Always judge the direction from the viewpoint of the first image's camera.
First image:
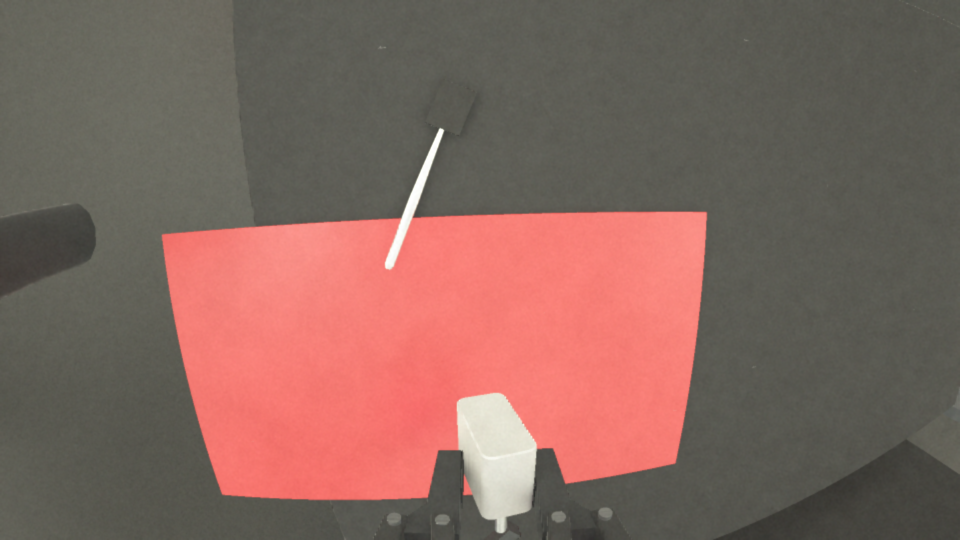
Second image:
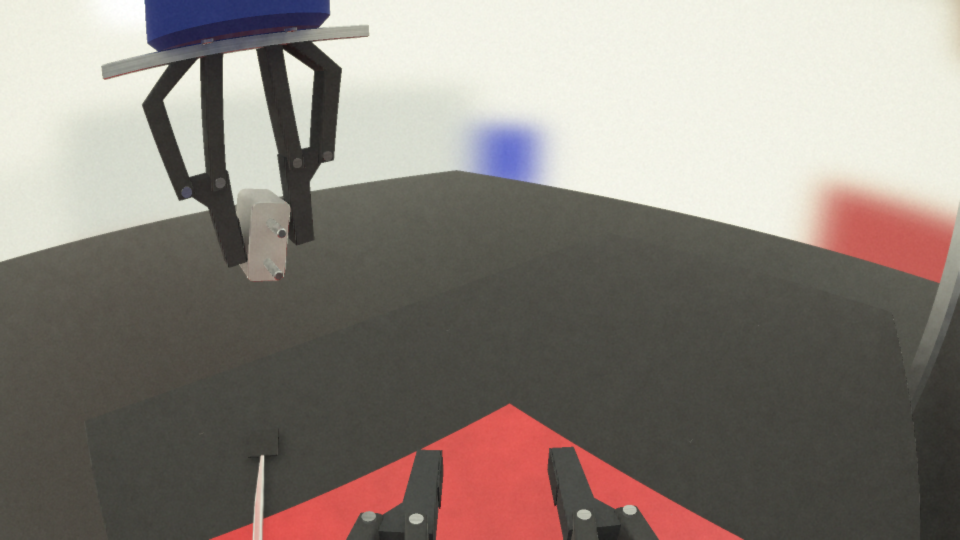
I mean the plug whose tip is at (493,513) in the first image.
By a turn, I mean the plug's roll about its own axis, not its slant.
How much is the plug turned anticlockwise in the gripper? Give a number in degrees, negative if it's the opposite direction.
16
